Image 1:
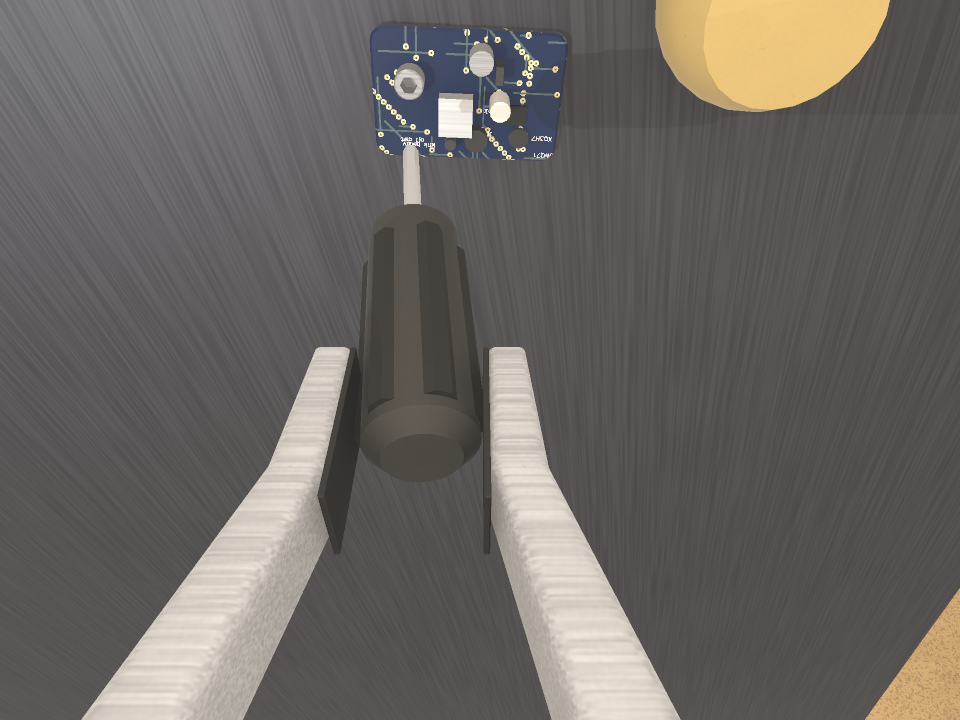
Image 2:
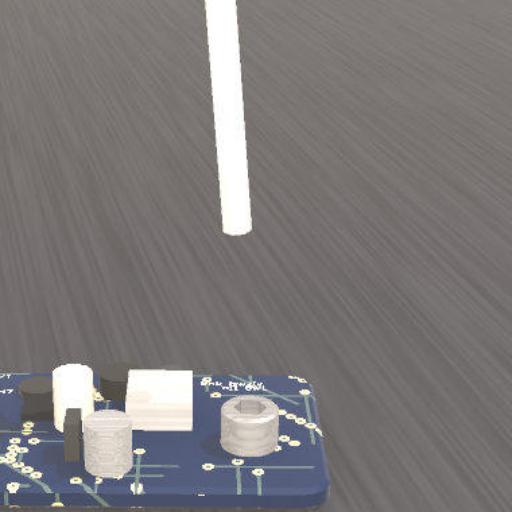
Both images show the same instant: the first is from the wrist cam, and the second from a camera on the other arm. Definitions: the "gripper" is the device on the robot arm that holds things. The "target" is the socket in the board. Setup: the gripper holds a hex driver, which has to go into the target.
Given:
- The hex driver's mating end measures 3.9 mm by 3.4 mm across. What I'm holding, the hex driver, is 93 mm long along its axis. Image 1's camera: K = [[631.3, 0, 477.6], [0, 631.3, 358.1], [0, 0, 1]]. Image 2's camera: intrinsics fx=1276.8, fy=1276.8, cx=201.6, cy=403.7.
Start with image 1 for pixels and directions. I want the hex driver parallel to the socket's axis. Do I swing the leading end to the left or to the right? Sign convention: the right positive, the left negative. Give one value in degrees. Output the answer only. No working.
+6
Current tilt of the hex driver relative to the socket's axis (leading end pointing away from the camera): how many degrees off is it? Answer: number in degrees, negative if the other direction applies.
-3
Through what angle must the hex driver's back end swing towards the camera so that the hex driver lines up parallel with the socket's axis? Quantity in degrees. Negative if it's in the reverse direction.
+3
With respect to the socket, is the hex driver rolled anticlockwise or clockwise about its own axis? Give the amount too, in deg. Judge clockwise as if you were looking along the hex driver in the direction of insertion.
Anticlockwise, 2 deg
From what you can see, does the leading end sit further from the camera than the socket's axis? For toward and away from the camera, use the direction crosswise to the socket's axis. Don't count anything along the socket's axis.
Yes
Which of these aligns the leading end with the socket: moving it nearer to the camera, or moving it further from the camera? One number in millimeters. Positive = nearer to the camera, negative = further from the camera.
+7.5
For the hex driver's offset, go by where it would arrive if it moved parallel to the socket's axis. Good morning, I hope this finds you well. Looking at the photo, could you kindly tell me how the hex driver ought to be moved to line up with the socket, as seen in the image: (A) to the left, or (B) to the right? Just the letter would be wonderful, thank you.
A
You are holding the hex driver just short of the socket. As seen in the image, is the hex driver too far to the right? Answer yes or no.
Yes
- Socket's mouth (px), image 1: [408, 85]
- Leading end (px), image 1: [410, 150]
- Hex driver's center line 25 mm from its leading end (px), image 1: [412, 206]
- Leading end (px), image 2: [237, 232]
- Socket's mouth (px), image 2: [250, 407]
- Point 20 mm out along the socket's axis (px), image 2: [254, 272]
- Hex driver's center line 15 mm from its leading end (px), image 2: [229, 122]
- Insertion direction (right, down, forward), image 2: [-0.01, 0.89, 0.45]
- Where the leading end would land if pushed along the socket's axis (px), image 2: [233, 381]
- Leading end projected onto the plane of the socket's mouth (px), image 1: [417, 115]
